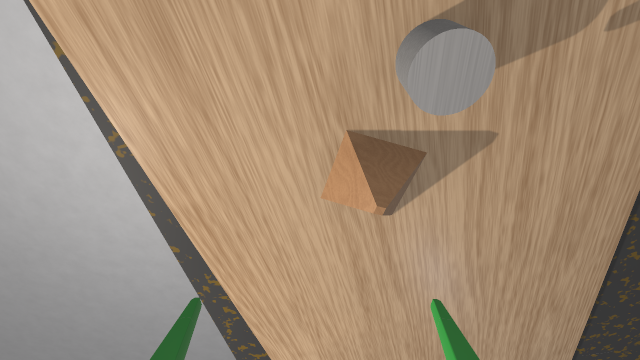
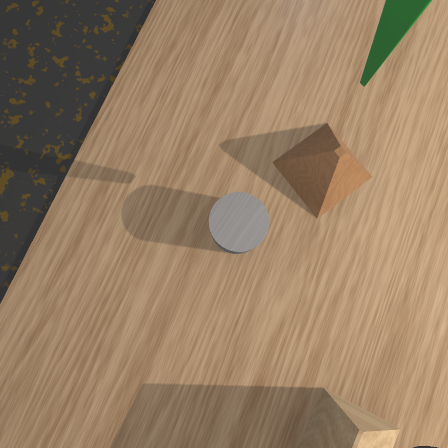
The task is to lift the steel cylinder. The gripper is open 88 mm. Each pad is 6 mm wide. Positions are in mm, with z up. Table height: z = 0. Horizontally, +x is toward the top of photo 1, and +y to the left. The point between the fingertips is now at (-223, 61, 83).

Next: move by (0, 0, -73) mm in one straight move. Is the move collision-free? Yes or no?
No
